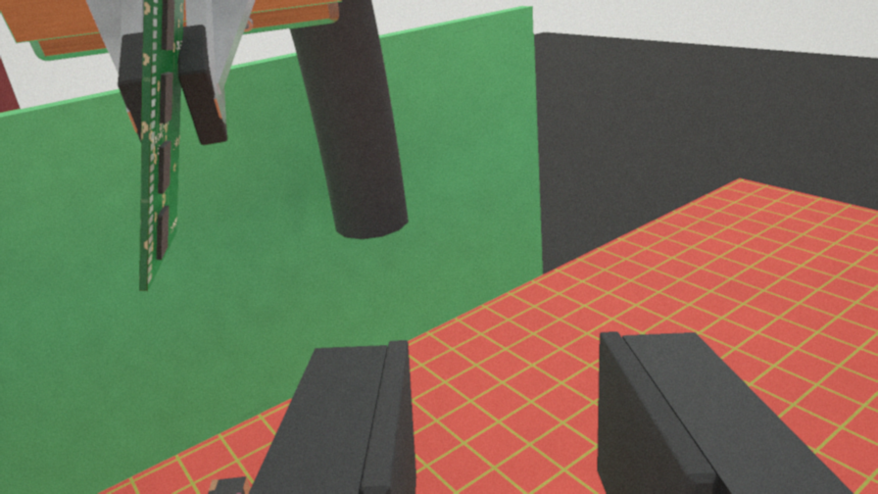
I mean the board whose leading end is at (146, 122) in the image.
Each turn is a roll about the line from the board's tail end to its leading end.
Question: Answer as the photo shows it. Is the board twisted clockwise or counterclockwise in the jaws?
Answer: Clockwise
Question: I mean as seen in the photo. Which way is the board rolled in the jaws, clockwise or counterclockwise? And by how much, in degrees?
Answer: Clockwise, 16°
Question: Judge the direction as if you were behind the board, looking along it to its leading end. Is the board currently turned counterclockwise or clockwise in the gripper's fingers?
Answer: Counterclockwise
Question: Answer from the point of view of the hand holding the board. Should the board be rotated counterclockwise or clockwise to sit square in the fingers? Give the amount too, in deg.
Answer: Clockwise, 16°
